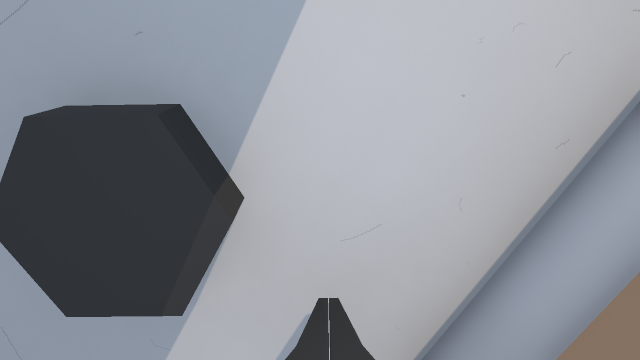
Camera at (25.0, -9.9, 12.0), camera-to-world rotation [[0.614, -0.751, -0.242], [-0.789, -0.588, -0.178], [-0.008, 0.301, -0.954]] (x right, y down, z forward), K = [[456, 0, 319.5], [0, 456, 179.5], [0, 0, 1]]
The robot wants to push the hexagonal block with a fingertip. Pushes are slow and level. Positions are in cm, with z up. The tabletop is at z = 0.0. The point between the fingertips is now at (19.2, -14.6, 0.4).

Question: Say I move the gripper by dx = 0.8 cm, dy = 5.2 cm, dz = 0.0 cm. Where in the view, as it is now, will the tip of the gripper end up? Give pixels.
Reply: (193, 178)

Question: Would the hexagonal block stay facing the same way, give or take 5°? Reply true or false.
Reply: false

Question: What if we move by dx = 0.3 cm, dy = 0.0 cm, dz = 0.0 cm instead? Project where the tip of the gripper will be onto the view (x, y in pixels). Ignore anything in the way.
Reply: (335, 296)
